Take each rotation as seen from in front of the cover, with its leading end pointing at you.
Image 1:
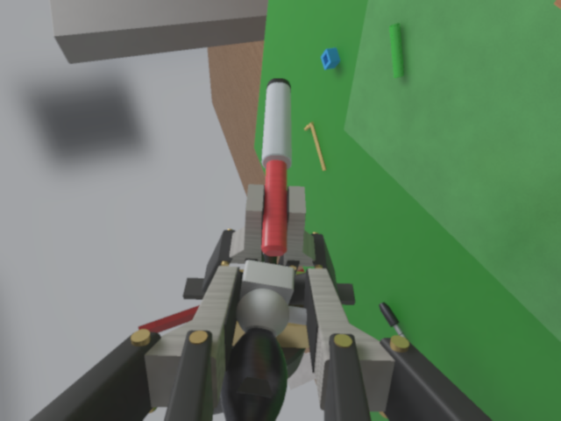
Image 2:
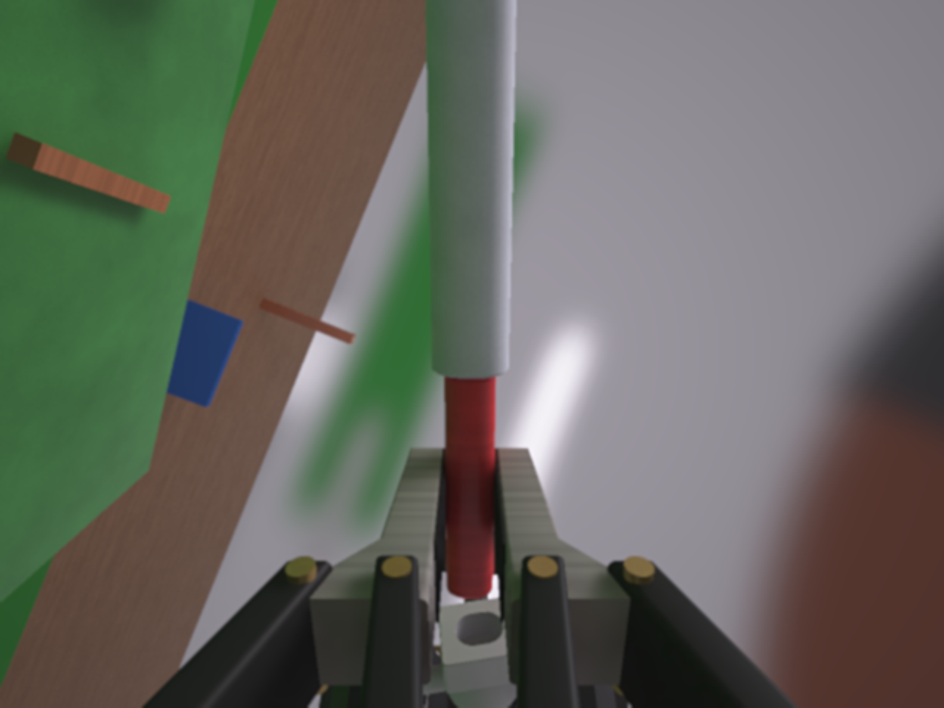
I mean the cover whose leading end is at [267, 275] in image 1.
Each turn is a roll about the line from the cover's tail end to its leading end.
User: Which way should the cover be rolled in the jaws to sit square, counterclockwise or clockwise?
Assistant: clockwise
